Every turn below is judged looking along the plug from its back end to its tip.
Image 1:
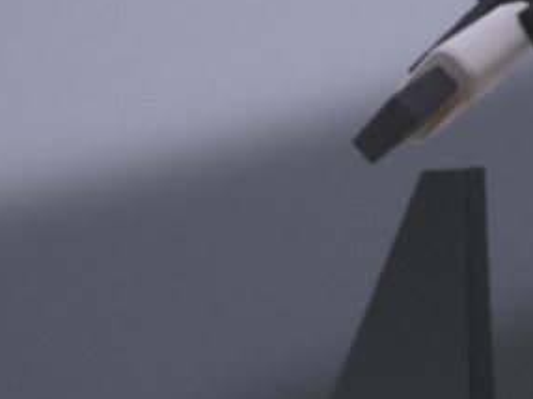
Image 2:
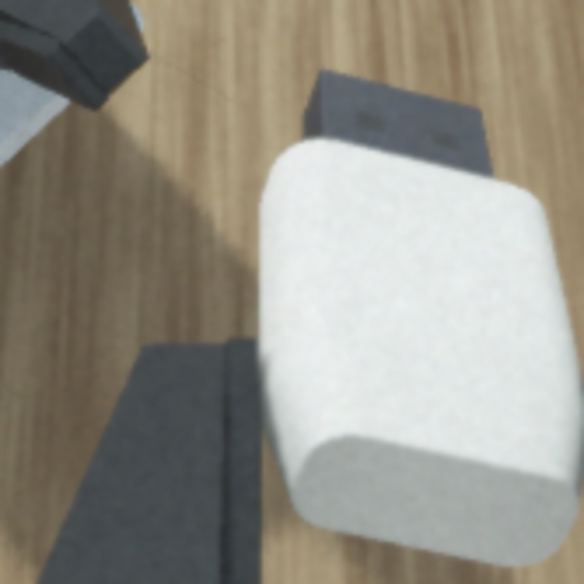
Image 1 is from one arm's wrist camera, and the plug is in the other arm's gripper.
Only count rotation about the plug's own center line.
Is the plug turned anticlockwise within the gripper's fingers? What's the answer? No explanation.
No

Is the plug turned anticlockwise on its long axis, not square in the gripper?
No

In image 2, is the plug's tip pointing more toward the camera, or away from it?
Away
